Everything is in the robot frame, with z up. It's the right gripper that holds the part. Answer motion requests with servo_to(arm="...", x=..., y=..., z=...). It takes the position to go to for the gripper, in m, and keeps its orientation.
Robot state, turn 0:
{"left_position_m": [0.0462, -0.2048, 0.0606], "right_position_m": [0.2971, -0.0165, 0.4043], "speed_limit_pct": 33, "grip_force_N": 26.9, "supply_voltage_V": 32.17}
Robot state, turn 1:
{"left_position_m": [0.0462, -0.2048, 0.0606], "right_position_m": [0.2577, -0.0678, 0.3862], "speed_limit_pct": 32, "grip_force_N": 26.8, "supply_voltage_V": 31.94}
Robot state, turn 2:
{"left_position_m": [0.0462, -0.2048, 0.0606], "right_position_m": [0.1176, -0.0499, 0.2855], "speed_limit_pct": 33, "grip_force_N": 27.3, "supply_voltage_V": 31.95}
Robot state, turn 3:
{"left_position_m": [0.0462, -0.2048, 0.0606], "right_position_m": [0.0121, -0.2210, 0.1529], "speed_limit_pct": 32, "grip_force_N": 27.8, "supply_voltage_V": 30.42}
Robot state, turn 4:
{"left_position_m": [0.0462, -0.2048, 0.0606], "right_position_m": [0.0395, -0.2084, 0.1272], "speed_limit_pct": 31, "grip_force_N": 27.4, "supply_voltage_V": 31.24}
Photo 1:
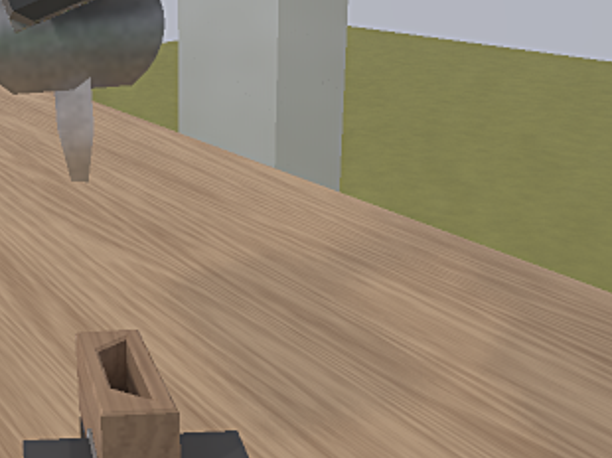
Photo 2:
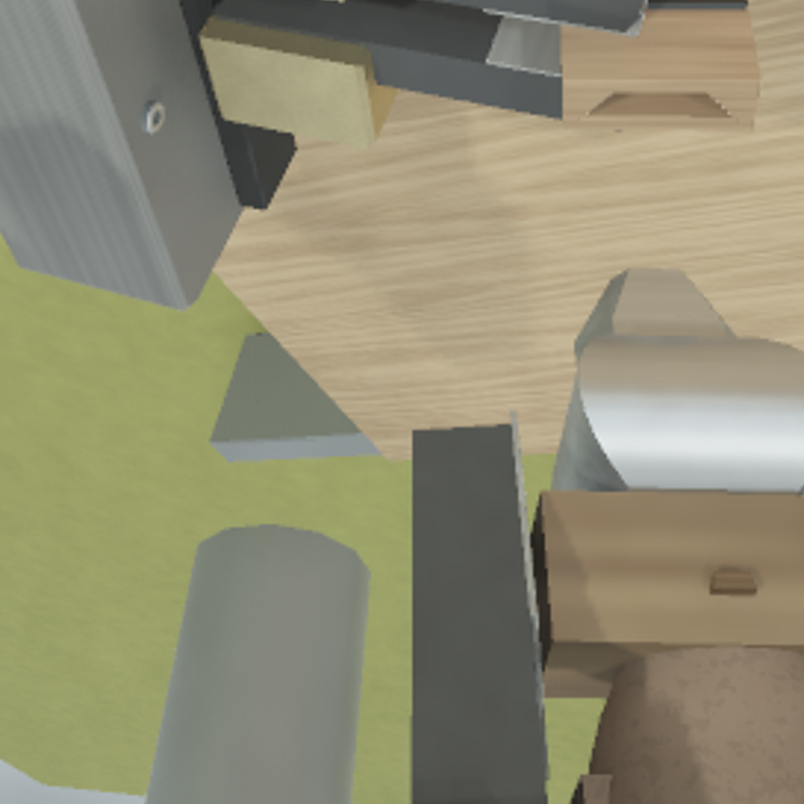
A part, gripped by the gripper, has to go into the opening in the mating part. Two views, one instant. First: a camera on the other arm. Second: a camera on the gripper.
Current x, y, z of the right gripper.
[0.0395, -0.2084, 0.1272]
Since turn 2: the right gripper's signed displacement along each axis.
[-0.0781, -0.1585, -0.1583]
